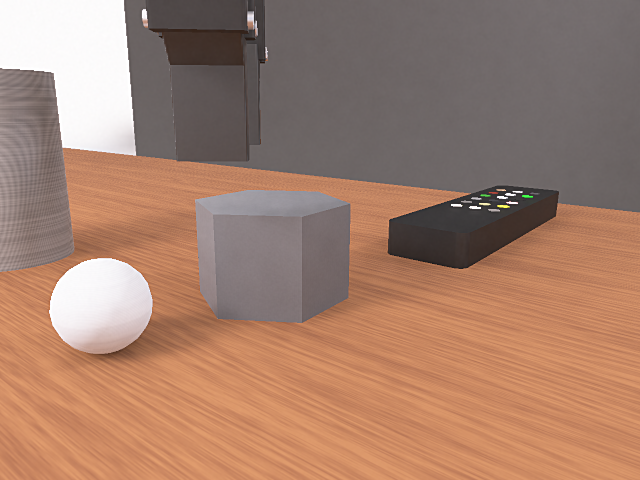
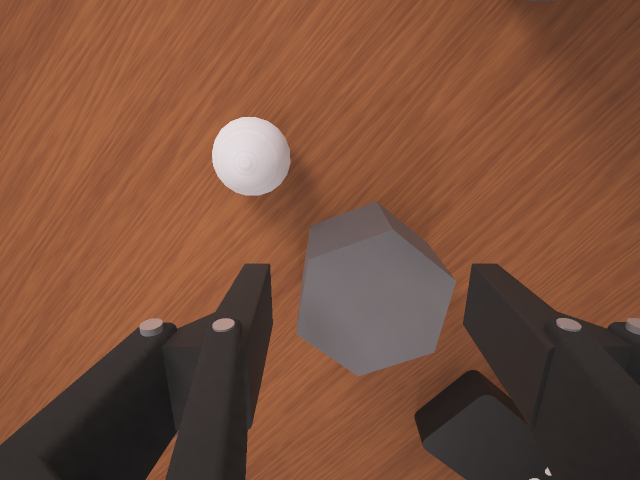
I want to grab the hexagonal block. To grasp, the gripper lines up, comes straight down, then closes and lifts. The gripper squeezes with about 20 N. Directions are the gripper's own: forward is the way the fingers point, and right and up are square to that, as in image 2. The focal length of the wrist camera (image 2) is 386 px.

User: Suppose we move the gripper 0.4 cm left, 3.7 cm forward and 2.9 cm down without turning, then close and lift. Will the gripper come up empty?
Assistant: Yes
